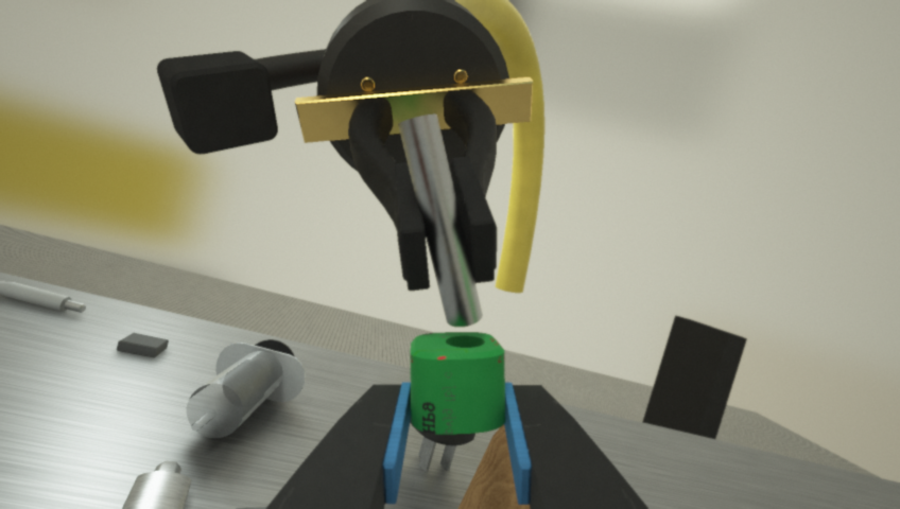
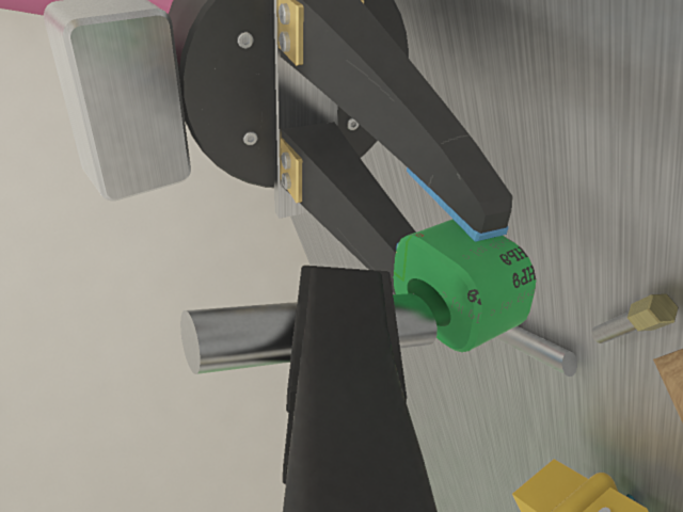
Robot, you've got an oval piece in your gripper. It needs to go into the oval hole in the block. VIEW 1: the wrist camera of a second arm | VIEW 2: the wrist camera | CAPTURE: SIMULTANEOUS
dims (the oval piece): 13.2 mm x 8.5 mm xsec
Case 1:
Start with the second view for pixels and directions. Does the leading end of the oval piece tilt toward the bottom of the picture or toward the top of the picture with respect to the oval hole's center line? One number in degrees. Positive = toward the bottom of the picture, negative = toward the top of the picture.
15

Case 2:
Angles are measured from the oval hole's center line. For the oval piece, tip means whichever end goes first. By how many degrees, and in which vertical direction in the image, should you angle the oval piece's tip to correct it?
15° up

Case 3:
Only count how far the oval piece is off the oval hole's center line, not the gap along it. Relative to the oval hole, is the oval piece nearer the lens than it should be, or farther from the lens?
Nearer

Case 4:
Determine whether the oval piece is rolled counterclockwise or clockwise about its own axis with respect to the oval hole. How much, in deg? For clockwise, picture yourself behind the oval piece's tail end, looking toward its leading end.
counterclockwise, 1°

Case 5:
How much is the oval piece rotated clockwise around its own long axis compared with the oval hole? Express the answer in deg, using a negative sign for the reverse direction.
-1

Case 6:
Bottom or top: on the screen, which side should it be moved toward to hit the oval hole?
top
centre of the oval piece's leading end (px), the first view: (464, 317)
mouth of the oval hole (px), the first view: (465, 341)
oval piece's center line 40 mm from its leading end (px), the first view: (423, 143)
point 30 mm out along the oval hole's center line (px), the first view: (463, 207)
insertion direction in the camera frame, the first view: [0.02, 1.00, 0.02]
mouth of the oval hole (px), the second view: (428, 302)
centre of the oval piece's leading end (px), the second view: (417, 318)
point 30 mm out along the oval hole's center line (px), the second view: (302, 358)
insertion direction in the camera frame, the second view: [0.83, -0.30, 0.48]
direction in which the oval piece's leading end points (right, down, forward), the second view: [0.88, -0.03, 0.47]
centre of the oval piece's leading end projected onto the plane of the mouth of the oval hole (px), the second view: (437, 309)
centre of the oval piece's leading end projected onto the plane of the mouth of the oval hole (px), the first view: (464, 338)

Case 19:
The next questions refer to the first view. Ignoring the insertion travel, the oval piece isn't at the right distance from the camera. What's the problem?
It's too far from the camera.
